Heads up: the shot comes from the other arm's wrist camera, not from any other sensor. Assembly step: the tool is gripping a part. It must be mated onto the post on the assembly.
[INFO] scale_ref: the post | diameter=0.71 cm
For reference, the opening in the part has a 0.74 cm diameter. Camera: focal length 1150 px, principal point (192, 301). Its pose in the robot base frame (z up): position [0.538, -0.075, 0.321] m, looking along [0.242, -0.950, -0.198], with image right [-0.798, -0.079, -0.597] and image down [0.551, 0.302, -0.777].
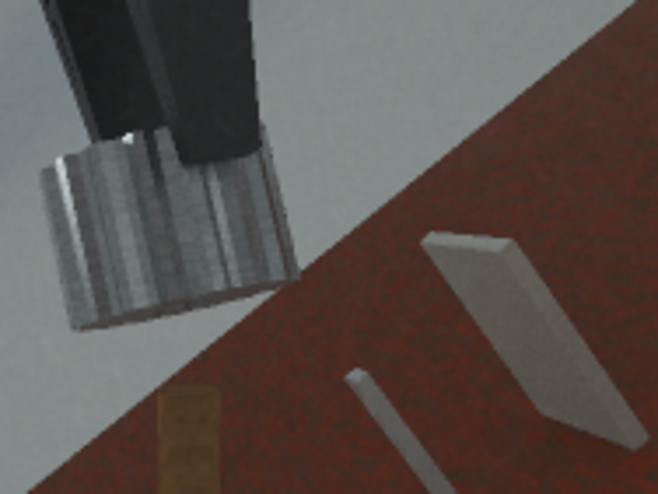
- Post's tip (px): (187, 390)
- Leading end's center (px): (186, 305)
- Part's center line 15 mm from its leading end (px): (157, 180)
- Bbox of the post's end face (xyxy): [157, 383, 218, 398]
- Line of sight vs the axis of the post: 76 deg
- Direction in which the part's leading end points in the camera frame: [0.22, 0.97, -0.07]
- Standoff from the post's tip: 10 mm
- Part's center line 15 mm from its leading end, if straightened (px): (184, 174)
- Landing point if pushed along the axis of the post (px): (187, 390)
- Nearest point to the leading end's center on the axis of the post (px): (186, 306)
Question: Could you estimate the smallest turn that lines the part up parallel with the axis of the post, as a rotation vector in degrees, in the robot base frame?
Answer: [-9, -13, -8]
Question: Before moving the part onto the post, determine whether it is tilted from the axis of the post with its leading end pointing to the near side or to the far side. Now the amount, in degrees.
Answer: Near side, 13 deg
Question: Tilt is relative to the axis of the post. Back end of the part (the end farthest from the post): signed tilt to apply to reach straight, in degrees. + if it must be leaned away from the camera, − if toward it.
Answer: -13°
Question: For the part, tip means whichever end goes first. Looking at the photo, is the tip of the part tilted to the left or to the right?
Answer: To the right.
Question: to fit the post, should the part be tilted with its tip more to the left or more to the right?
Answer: left
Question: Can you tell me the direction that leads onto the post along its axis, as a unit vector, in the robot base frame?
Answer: [0.57, 0.14, -0.81]
